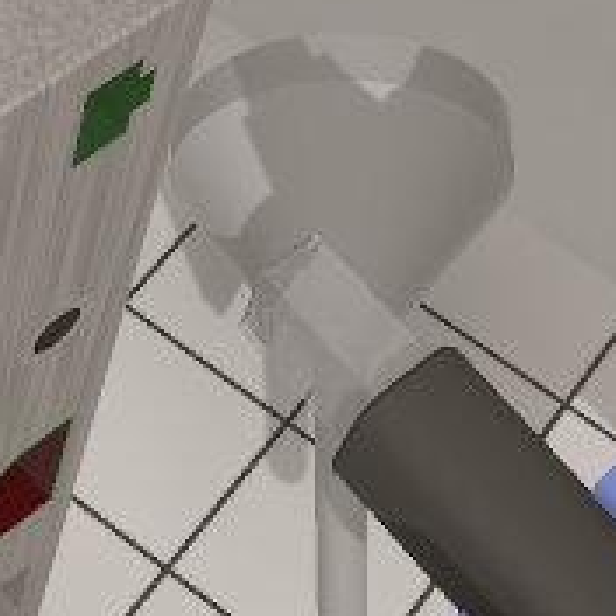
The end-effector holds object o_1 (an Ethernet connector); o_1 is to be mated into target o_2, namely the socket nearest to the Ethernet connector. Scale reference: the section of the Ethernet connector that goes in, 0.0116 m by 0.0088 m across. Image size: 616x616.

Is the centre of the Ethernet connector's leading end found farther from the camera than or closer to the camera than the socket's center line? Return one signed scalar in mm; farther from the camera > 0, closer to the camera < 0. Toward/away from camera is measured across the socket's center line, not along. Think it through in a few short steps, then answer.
Tip at (275, 280), socket at (107, 114)
Gap along the axis ≈ 20.3 mm
Pushed straight in, it lands at (125, 130)
Its miss has a component of 24.1 px farther from the camera
Scale that way ≈ 3.79 px/mm
Offset = 24.1 / 3.79 = 6.4 mm
Final answer: 6.4

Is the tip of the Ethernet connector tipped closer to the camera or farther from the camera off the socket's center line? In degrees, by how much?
Closer, 1°

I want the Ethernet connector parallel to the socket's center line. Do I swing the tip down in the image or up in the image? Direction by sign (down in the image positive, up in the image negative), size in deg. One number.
3

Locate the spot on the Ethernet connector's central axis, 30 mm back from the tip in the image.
(509, 536)

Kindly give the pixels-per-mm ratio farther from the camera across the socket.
3.9

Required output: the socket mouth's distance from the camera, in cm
19.3 cm

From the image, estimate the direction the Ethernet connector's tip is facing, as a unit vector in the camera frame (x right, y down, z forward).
[-0.62, -0.71, 0.34]

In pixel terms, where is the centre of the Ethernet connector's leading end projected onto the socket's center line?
(261, 268)

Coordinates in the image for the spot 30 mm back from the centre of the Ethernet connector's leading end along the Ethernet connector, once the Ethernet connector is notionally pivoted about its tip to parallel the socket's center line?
(521, 524)

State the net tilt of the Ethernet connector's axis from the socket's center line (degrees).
3°

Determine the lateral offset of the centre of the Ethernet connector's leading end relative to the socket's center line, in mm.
6.4 mm
